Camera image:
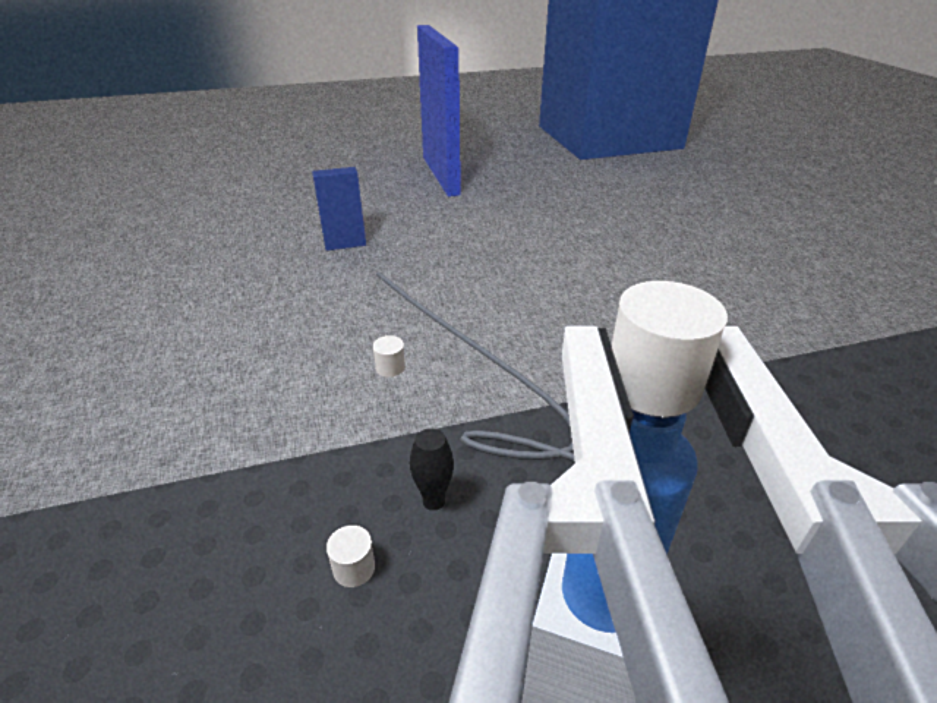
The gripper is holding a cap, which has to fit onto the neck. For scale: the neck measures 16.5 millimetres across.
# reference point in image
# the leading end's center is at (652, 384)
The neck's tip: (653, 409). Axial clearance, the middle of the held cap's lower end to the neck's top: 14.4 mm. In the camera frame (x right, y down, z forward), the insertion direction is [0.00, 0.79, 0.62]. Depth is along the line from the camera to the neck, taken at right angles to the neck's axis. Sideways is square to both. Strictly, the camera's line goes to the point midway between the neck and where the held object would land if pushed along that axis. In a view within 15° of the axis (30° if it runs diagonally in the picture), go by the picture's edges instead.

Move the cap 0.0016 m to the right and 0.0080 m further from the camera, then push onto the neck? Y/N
Yes. It's already straight, so go ahead.
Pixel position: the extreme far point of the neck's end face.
(658, 389)
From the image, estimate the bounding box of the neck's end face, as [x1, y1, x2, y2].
[621, 388, 686, 432]
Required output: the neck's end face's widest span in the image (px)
67 px
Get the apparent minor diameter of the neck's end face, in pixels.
42 px
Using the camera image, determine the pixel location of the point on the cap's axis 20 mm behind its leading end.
(671, 314)
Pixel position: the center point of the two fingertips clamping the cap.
(648, 342)
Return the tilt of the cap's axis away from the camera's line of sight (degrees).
50.9 degrees
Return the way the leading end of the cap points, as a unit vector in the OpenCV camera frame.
[0.00, 0.79, 0.62]
